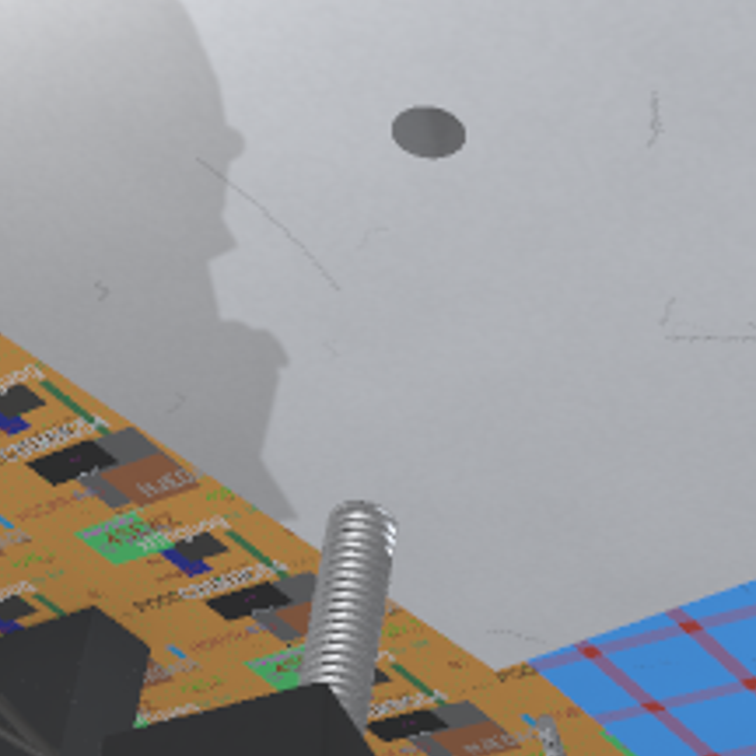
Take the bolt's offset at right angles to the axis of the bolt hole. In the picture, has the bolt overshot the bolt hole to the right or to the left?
It has overshot to the left.
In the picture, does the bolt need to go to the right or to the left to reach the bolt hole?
It needs to go to the right.
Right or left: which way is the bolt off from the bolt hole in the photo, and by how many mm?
Left, 1 mm
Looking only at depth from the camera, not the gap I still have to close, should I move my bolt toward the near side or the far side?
Toward the far side.
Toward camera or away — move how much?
1 mm away from the camera.
